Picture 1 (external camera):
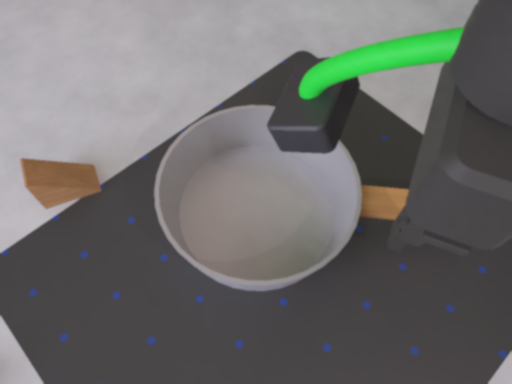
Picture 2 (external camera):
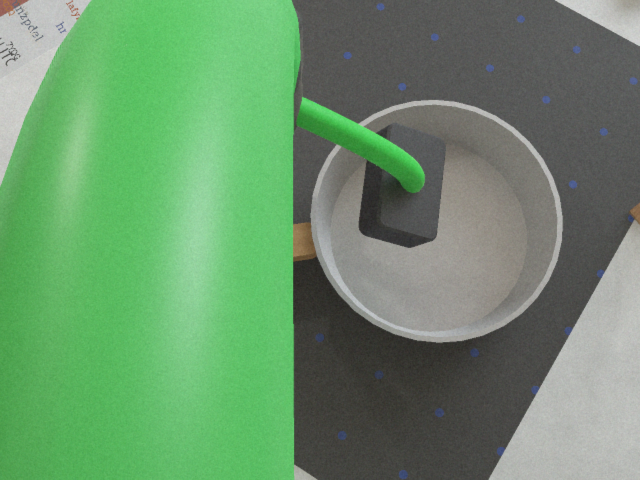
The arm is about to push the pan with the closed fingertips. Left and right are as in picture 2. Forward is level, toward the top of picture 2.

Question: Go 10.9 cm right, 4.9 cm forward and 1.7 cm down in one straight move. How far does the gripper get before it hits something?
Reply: About 3.4 cm
